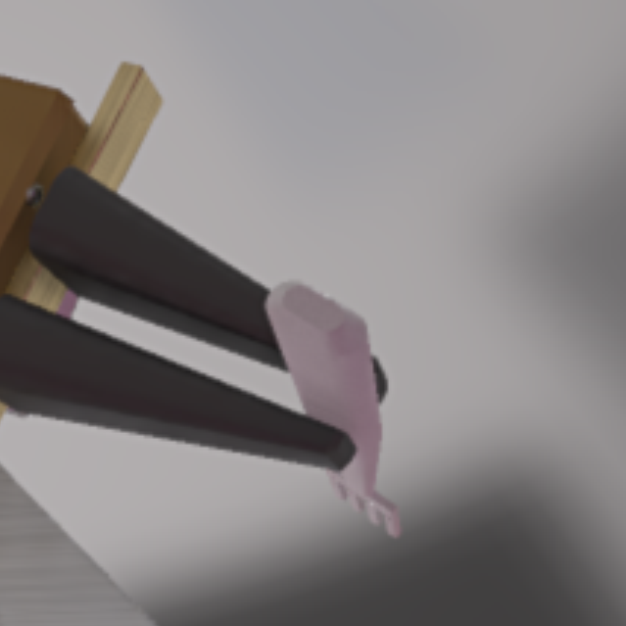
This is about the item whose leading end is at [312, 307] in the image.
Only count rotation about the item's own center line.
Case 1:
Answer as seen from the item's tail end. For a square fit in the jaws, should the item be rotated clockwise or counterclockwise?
clockwise
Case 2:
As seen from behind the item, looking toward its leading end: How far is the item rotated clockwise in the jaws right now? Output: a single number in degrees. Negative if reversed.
-12
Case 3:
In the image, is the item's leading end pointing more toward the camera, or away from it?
toward
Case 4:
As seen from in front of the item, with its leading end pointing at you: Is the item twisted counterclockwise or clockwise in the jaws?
clockwise
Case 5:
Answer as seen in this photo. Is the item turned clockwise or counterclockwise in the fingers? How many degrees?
clockwise, 12 degrees
